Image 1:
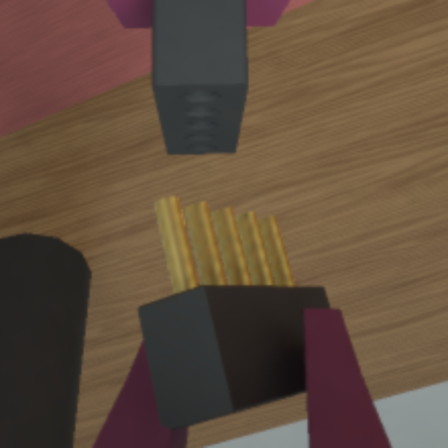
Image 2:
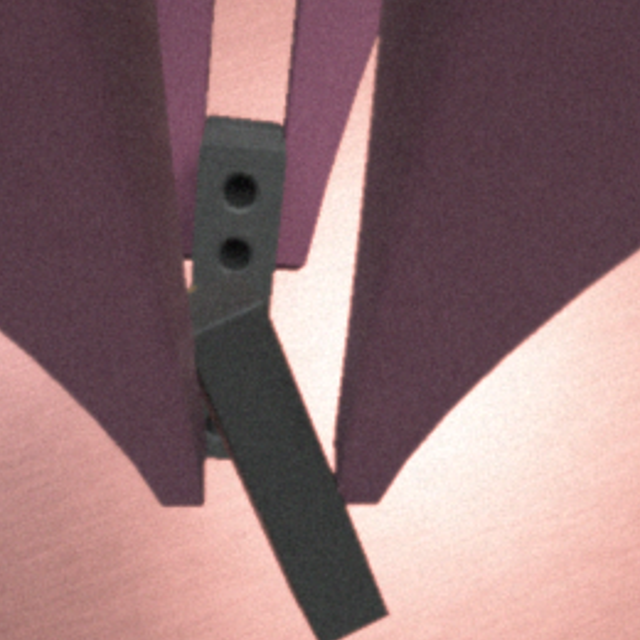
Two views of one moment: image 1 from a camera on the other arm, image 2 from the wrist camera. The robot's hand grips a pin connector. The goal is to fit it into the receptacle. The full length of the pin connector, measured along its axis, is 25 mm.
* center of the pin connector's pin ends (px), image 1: (222, 210)
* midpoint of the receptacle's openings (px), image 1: (201, 125)
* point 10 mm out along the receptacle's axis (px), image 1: (202, 201)
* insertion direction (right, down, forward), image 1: [-0.02, -0.94, 0.34]
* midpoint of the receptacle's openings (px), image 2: (229, 315)
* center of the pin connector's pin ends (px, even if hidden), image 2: (243, 412)
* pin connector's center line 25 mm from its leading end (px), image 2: (295, 489)
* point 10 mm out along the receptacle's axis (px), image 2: (227, 342)
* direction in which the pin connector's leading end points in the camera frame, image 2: [-0.26, -0.41, 0.87]
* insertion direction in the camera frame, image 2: [-0.03, -0.49, 0.87]
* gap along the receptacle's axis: 10.2 mm
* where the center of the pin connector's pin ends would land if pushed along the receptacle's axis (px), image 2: (243, 381)
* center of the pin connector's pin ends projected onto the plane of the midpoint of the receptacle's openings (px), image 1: (220, 138)

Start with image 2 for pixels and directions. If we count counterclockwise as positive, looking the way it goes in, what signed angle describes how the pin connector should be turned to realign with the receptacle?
-27°

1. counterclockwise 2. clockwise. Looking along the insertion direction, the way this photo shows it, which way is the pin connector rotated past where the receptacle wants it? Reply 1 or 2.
1

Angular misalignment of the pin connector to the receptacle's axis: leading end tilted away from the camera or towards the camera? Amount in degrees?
away, 5 deg

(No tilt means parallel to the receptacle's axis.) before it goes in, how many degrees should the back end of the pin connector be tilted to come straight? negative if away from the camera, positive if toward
-5°

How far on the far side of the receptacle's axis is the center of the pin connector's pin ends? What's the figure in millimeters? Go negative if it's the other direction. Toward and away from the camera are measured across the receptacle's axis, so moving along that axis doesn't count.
9.2

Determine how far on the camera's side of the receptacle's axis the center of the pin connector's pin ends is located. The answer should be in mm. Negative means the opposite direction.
-9.2

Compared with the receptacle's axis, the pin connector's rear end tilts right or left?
right

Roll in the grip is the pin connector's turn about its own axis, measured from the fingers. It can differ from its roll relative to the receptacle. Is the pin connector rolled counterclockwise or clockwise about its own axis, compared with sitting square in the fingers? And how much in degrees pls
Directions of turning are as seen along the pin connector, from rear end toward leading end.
counterclockwise, 22 deg

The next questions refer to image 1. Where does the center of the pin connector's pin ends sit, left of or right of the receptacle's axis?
right

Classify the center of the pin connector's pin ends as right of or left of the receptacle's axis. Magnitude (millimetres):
right, 2.6 mm
